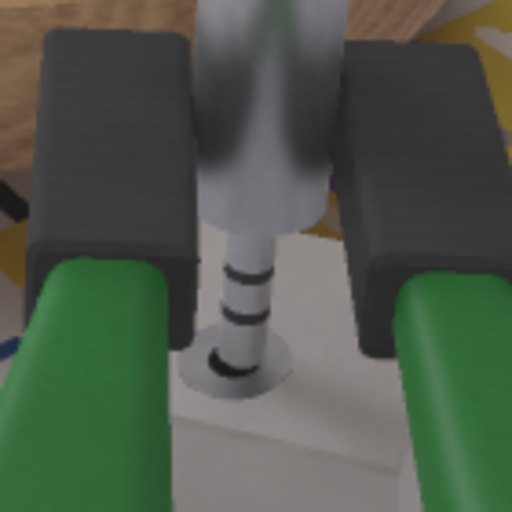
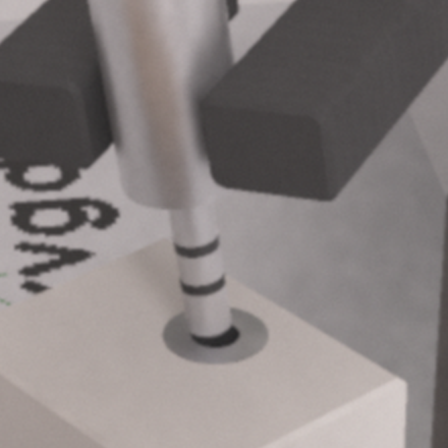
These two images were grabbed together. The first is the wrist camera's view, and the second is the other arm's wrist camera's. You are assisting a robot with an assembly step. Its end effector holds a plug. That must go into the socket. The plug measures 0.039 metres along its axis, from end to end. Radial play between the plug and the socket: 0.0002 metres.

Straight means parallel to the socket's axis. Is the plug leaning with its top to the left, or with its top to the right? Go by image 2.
Top to the left
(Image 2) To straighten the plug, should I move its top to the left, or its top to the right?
Top to the right
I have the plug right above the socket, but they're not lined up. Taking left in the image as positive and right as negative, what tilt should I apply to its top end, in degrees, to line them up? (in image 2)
-8°
